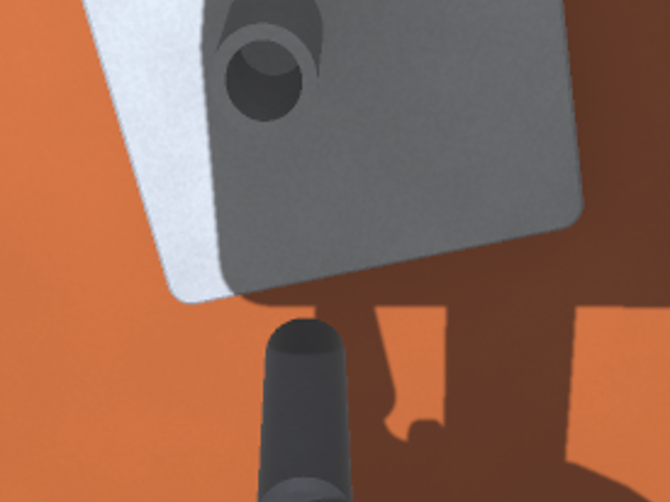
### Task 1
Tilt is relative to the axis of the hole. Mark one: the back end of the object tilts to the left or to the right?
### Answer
right

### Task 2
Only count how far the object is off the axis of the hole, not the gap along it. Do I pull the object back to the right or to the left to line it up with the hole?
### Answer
left

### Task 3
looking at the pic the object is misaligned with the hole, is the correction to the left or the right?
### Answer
to the left

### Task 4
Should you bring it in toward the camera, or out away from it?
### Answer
In toward the camera

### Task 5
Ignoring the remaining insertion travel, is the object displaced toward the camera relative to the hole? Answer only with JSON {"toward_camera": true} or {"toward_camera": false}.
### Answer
{"toward_camera": false}
